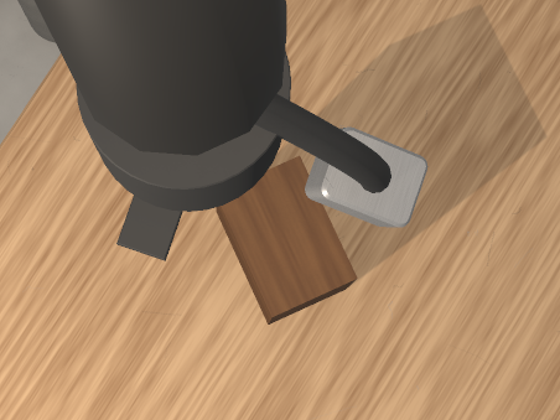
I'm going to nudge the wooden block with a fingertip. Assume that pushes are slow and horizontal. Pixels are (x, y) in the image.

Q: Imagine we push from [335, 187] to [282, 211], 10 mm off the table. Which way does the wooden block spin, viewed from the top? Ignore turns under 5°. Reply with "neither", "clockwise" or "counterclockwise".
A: counterclockwise

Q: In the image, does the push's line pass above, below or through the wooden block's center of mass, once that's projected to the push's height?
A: Above it

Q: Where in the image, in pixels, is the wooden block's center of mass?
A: [283, 243]

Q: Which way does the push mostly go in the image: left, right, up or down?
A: left
